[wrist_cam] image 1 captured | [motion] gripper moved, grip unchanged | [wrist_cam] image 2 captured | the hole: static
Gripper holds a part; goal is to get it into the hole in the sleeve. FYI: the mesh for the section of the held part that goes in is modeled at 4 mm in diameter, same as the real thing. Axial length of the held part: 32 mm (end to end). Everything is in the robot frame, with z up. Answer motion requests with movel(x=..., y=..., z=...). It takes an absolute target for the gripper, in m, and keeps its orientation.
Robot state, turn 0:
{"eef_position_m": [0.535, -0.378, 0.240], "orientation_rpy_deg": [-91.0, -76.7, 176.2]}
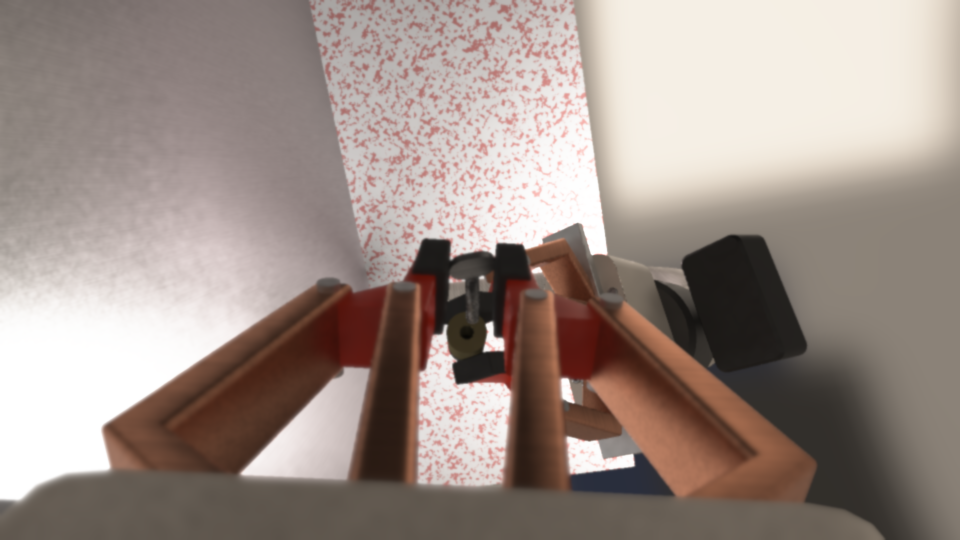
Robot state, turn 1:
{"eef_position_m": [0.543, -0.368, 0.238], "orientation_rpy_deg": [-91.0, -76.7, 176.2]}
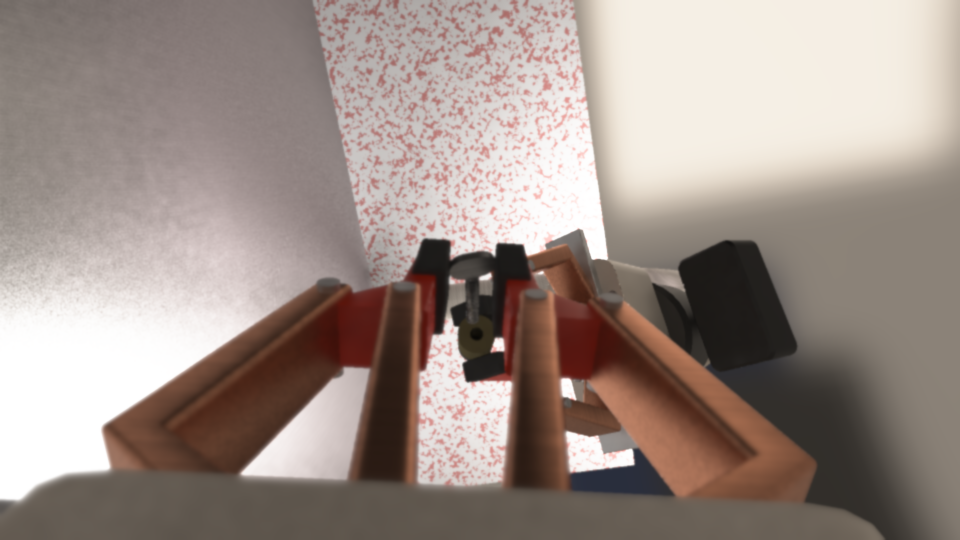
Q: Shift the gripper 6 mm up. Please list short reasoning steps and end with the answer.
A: Now at [0.543, -0.368, 0.238]
Move by [0.000, 0.000, 0.006]
x: 0.543 + 0.000 = 0.543
y: -0.368 + 0.000 = -0.368
z: 0.238 + 0.006 = 0.244
Final answer: movel(x=0.543, y=-0.368, z=0.244)

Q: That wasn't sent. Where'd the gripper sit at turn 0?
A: [0.535, -0.378, 0.240]
